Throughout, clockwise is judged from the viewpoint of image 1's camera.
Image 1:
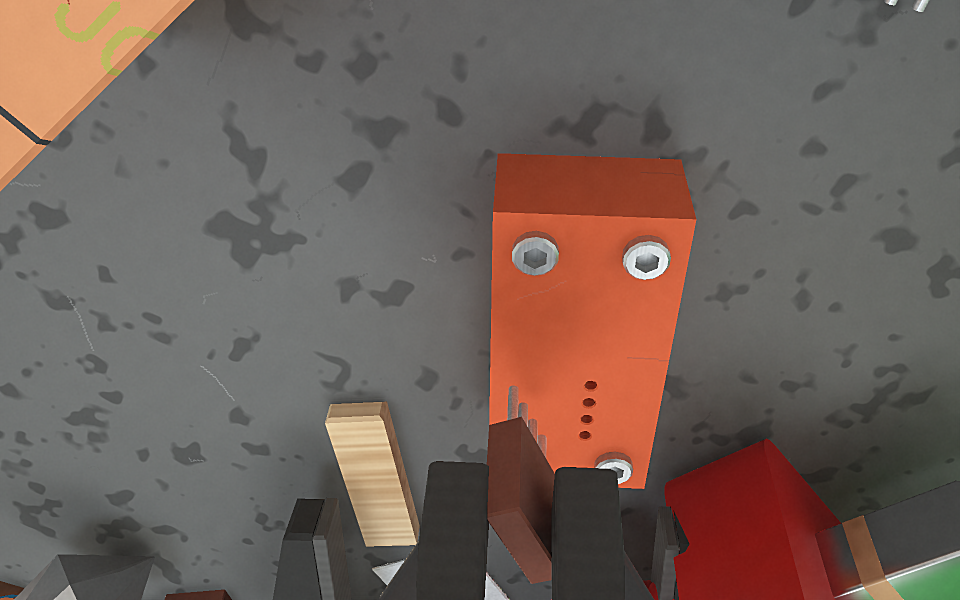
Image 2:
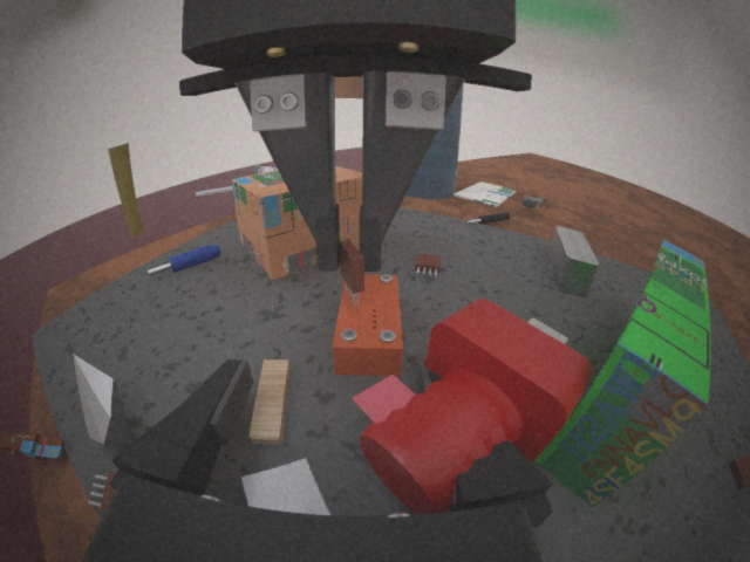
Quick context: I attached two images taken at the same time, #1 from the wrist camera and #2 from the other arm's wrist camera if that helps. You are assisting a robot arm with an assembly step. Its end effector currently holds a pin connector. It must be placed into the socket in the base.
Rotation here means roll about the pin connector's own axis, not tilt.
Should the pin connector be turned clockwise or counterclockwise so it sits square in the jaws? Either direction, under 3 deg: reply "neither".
Clockwise
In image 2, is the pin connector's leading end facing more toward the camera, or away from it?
Away
